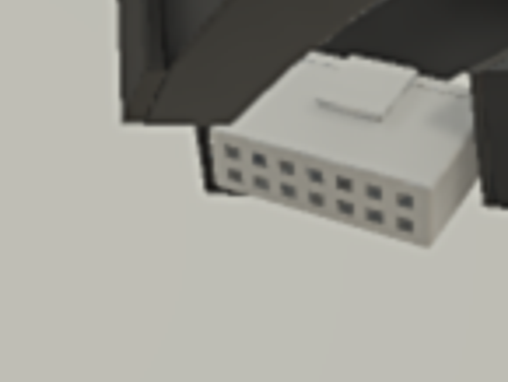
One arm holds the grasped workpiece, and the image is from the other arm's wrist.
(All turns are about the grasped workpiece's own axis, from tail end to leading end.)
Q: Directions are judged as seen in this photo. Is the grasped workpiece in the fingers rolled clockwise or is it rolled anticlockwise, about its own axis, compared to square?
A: clockwise
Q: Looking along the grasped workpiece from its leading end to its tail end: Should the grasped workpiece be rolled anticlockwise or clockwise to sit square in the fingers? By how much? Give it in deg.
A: anticlockwise, 16°
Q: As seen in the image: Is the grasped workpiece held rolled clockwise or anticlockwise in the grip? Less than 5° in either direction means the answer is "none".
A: clockwise
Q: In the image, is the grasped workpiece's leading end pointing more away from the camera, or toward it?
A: toward
